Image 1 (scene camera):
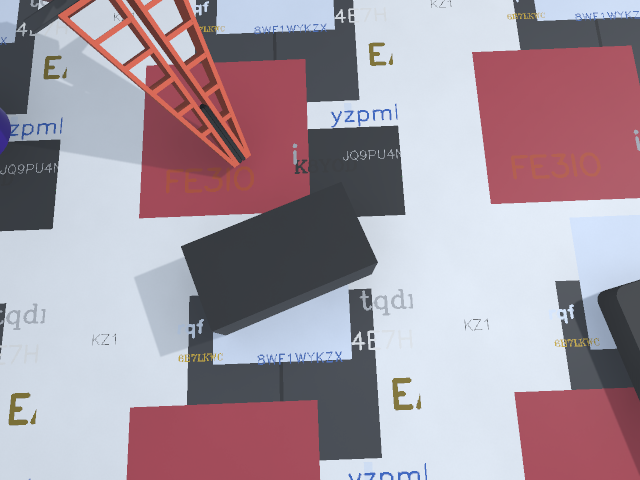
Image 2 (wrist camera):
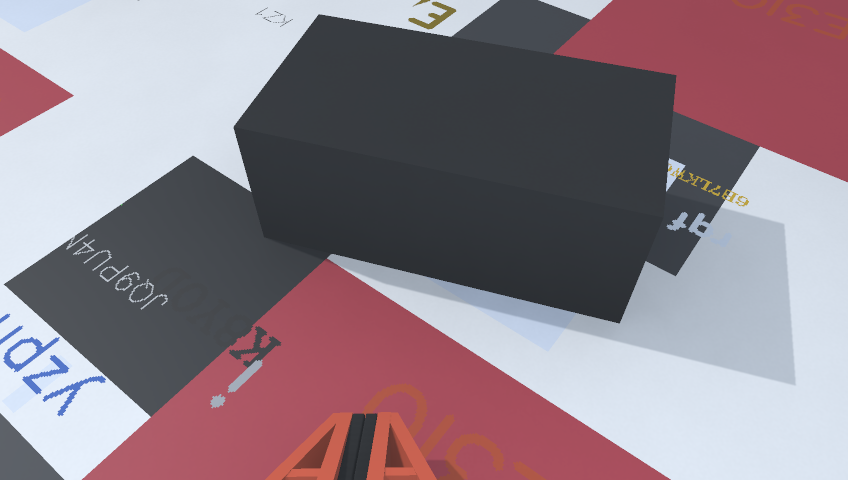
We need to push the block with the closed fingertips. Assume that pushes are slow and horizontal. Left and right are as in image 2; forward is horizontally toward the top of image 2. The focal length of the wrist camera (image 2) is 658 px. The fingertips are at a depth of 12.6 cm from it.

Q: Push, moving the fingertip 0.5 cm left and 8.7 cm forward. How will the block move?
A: It slides, and turns clockwise by about 45° (seen from above).

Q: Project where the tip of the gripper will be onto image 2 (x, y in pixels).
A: (366, 139)

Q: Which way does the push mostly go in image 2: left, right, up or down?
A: up

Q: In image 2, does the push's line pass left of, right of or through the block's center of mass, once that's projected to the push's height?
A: Left of it
